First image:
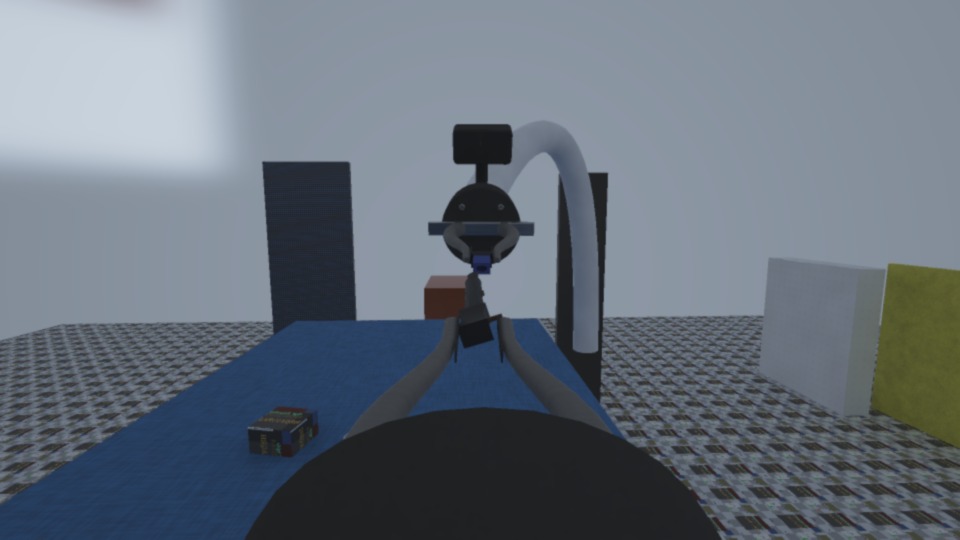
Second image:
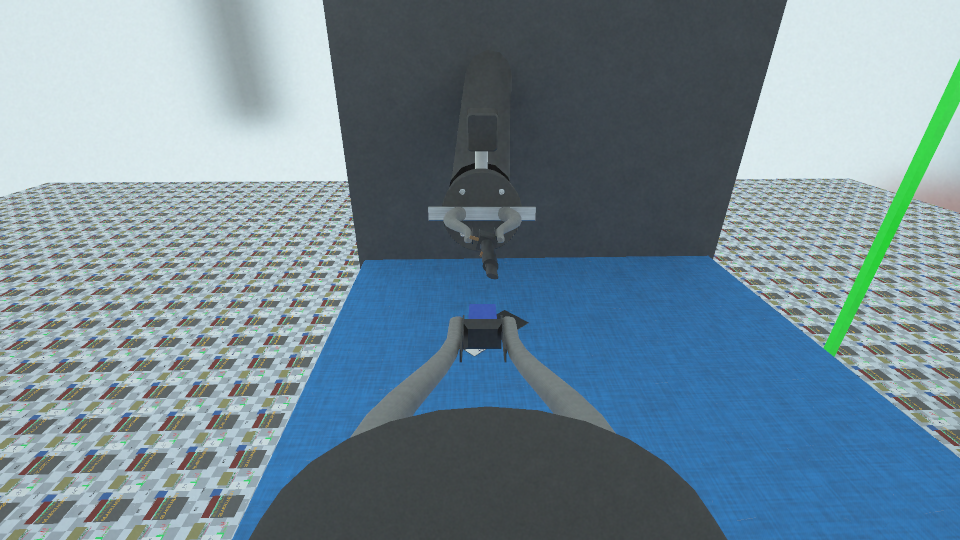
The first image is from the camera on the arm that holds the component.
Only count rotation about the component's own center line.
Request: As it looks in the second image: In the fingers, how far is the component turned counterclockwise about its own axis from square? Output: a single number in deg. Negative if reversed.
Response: -17

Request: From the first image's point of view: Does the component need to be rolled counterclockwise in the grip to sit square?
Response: No

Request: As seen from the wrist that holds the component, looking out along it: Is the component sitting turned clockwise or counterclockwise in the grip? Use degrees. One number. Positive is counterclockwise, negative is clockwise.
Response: +17
